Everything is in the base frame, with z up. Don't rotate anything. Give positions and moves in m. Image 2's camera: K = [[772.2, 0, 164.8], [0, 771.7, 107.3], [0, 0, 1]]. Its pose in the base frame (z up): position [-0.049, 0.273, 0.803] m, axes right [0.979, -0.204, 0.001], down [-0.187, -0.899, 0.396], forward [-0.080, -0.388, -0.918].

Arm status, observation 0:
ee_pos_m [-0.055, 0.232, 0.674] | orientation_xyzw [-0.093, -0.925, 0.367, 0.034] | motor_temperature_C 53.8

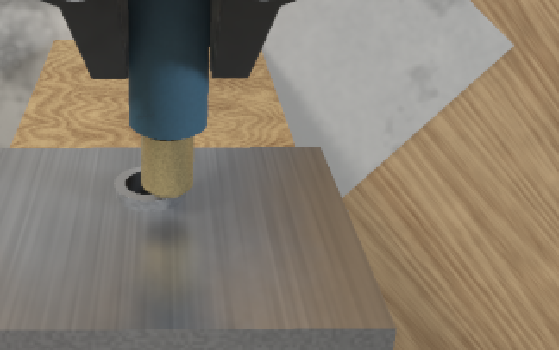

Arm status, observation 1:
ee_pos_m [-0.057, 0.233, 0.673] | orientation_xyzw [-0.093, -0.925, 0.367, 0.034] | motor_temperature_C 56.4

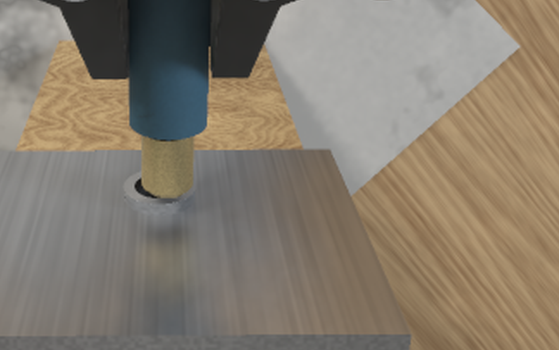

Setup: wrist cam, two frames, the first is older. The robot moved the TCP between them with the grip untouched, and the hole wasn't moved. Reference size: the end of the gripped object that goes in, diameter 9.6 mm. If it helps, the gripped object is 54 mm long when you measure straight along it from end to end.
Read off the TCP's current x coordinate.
-0.057
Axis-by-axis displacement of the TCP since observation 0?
[-0.002, 0.001, -0.001]
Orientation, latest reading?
[-0.093, -0.925, 0.367, 0.034]
